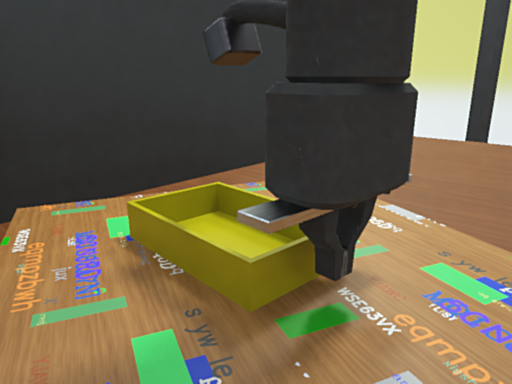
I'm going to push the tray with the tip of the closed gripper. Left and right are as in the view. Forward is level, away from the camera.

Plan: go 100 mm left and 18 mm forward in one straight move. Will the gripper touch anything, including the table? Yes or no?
Yes
